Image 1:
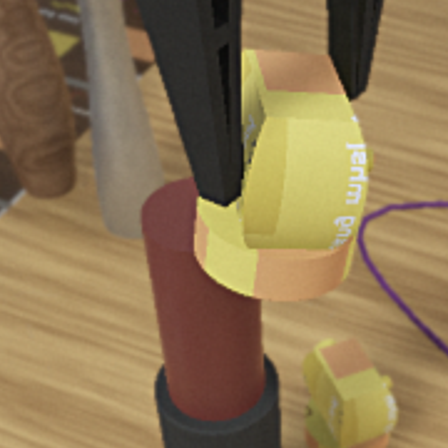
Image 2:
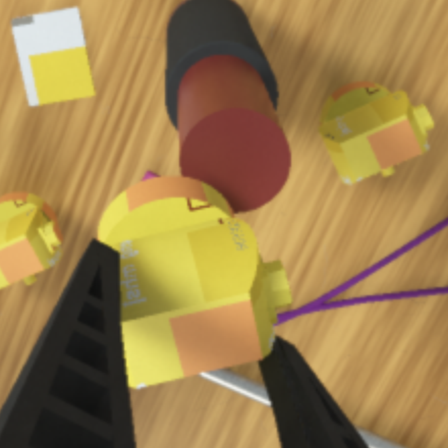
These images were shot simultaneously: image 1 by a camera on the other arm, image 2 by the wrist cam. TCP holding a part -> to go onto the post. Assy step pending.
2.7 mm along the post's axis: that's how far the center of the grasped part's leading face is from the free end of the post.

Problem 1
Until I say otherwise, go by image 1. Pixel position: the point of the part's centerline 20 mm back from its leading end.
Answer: (288, 156)

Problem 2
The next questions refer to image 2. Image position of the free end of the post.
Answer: (235, 161)

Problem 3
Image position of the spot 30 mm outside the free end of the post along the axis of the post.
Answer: (247, 219)

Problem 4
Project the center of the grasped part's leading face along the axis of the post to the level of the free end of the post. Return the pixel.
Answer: (167, 231)

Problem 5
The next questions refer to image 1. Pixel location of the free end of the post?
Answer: (198, 212)

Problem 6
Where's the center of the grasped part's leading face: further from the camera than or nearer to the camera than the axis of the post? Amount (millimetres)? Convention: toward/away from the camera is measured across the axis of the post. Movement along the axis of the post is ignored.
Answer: 15 mm nearer

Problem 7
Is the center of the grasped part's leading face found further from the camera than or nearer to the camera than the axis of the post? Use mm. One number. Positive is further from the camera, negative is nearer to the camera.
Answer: -15

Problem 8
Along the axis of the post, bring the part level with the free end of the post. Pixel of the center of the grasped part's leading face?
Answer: (273, 263)

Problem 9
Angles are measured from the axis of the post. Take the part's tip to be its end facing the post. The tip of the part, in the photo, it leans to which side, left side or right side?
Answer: left

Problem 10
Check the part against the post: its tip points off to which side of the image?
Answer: Left

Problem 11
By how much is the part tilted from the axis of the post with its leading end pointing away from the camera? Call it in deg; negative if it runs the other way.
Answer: -6

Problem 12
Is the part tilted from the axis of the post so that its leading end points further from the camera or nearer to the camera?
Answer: nearer

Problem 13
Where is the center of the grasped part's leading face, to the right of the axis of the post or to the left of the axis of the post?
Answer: right

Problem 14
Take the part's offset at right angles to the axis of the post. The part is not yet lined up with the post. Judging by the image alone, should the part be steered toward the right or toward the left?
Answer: Toward the left

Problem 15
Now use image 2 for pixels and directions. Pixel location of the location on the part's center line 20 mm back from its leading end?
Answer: (180, 295)

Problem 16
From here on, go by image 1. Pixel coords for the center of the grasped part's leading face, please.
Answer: (272, 252)

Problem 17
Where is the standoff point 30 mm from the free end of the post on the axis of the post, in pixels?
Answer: (183, 76)

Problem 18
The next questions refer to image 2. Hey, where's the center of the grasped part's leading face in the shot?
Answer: (167, 237)

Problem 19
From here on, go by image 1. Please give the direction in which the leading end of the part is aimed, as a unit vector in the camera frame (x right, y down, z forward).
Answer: [-0.18, 0.74, 0.65]

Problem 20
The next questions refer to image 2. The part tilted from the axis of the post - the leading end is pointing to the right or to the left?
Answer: left

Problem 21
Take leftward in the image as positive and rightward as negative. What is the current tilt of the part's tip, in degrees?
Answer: 6°
